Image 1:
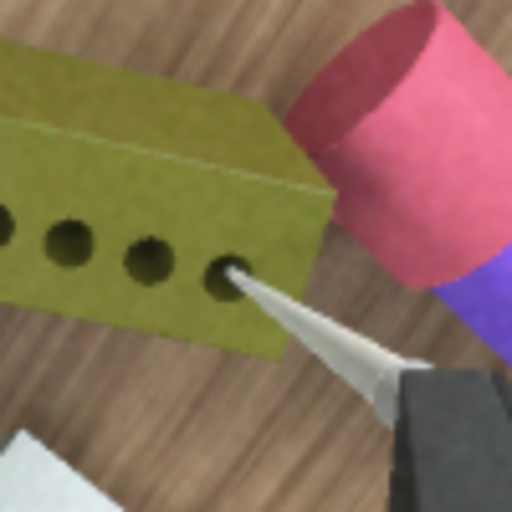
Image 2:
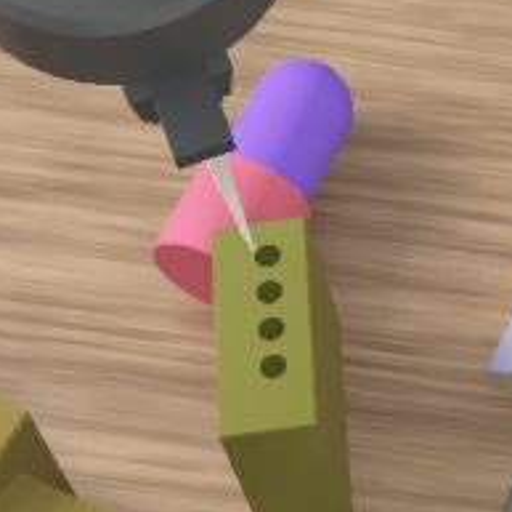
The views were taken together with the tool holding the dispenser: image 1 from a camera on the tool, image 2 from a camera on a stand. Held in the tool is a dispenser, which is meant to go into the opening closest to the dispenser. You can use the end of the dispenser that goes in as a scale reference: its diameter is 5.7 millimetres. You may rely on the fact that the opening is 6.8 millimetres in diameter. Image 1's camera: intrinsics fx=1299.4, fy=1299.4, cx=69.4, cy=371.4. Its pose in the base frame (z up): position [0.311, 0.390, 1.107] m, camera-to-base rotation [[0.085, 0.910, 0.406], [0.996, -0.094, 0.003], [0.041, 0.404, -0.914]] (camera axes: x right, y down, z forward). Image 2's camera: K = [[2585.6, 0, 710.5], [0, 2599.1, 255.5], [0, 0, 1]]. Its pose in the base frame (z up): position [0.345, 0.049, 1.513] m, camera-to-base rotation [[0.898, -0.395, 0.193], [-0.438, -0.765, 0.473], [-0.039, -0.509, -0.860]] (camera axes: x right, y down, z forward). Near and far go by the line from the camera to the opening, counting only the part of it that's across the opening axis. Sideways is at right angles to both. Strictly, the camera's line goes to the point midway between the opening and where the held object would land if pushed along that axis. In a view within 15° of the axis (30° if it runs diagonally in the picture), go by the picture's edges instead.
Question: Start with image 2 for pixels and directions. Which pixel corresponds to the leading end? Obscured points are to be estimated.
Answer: (253, 249)

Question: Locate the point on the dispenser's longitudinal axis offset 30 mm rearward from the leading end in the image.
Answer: (218, 165)

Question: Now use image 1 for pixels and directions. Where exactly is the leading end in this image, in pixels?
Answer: (231, 273)

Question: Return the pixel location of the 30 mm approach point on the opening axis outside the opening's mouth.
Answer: (269, 370)

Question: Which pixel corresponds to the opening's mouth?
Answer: (228, 278)

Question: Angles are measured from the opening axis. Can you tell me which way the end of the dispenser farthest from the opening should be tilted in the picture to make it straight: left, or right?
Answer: Left

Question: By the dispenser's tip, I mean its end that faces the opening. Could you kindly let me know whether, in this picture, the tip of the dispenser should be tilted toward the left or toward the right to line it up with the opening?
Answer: The tip should be tilted toward the right.

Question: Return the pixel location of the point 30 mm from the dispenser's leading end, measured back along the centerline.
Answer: (347, 353)

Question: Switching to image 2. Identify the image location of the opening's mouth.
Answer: (267, 255)

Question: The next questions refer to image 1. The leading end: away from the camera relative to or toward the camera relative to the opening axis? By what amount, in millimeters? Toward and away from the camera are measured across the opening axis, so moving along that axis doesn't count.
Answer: toward, 2.9 mm

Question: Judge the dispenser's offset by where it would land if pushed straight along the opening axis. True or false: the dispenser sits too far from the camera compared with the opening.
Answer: False

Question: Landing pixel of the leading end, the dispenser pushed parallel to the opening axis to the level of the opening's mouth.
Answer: (224, 258)

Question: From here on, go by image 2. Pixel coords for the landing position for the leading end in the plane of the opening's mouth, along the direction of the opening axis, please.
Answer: (257, 261)
